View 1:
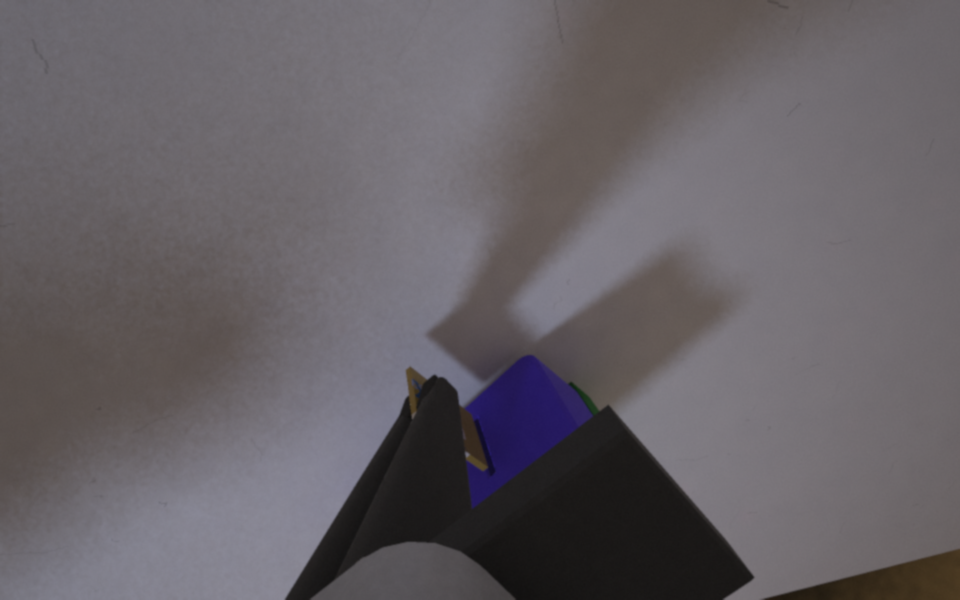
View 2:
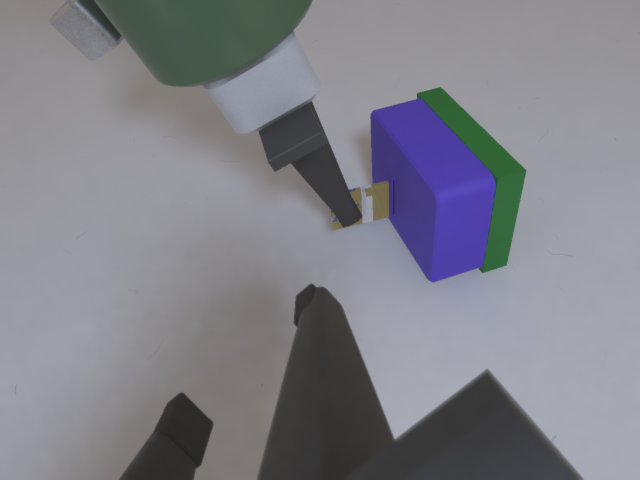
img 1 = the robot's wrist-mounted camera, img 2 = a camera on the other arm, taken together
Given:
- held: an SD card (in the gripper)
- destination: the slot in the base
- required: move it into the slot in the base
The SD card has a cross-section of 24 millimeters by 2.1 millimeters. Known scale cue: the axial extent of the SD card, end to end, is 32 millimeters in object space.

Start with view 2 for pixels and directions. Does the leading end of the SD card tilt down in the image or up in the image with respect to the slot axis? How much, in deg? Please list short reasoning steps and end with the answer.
Leading end at [388, 199]
30 mm back along its center line: [334, 212]
If it were straight, that would be at [335, 214]
The difference has a component of 2.7 px up in the image
At about 1.9 px/mm, that's 2.7 / 1.9 = 1.4 mm
Its back end leans asin(1.4 / 30) = 3° that way, so its leading end points down in the image
So: 3° down
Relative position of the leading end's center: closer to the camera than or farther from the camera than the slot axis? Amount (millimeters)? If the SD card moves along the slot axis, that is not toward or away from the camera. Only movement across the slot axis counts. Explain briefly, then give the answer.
View 2: leading end at [388, 199], slot at [393, 197]
View 1: leading end at [477, 440], slot at [482, 444]
Let g be the gap along the axis, d the offset away from view 2's camera, and s the offset downward in view 2
s ≈ 0.1 mm
In view 2 it looks 2.6 mm out along the axis: 0.95 g + 0.3 d = 2.6
In view 1 it looks 0.0 mm across the axis (down is positive): -0.97 d + 0.23 s = 0.0
Solving: g = 2.7 mm, d = 0.0 mm
So: 0.0 mm
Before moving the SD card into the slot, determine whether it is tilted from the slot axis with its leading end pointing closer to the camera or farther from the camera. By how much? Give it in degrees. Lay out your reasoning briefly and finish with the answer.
If it were straight, the SD card would be seen about 73° from end-on
It's seen about 76° from end-on
Its back end leans 76 - 73 = 3° farther from the camera, so its leading end points closer to the camera
So: 3° closer
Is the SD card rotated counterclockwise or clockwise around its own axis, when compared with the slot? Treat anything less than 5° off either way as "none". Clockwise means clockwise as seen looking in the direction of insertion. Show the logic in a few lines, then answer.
Across its leading end, its midline runs from [388, 181] to [388, 215]
Matched to the slot, that would run from [388, 181] to [388, 215]
So it's rolled about 0°
So: none
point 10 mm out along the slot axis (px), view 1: [462, 431]
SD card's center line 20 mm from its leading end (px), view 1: [437, 411]
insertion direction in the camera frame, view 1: [0.66, 0.57, 0.48]
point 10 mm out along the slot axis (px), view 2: [375, 202]
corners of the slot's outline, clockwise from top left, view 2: [392, 178], [393, 181], [393, 216], [392, 213]
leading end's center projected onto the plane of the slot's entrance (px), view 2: [393, 197]
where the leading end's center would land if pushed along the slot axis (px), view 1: [482, 444]
